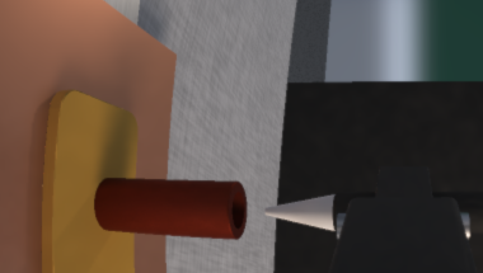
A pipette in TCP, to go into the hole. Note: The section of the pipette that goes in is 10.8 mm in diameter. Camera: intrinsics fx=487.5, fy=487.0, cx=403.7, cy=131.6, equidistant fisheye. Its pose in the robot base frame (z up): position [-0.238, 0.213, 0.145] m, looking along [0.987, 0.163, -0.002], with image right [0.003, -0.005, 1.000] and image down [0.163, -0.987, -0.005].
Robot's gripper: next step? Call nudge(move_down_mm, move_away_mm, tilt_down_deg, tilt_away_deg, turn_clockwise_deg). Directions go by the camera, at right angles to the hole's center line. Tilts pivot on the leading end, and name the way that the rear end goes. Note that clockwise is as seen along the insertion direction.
nudge(0.0, 0.0, 0, 0, 0)
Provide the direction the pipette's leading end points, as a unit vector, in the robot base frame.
[0.00, 0.00, -1.00]
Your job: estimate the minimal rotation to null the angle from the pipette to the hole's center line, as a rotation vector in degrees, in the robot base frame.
[0, 0, 0]
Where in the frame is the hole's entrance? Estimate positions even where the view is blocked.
(238, 210)
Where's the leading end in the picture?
(266, 211)
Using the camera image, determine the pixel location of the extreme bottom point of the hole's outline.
(238, 228)
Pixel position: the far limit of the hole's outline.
(244, 210)
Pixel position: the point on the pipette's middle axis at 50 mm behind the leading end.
(433, 212)
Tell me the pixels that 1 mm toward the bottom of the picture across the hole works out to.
3.3
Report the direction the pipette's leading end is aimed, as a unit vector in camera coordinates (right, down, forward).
[-1.00, 0.00, 0.01]
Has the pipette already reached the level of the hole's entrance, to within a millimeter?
no
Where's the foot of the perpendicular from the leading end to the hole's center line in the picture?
(266, 211)
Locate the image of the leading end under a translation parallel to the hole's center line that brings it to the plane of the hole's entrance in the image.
(238, 210)
